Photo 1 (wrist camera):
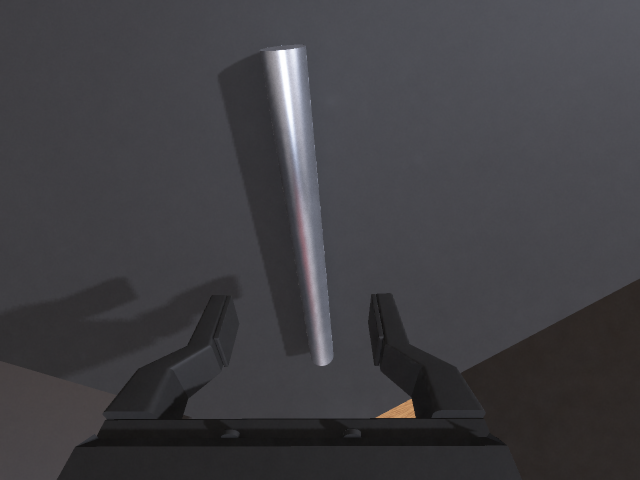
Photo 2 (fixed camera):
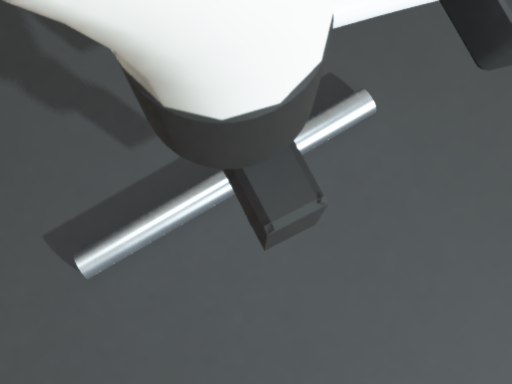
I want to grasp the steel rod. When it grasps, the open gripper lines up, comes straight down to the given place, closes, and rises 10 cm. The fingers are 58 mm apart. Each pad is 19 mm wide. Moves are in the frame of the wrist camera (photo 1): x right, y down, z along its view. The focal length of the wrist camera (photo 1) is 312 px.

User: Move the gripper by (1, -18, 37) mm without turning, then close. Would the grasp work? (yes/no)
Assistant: no

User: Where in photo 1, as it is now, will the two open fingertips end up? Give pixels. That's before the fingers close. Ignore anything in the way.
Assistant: (255, 262) and (360, 260)

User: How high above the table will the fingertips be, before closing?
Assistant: 14 mm

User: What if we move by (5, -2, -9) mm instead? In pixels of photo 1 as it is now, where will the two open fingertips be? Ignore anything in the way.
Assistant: (243, 309) and (386, 308)

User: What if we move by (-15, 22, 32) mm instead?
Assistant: (223, 337) and (331, 336)
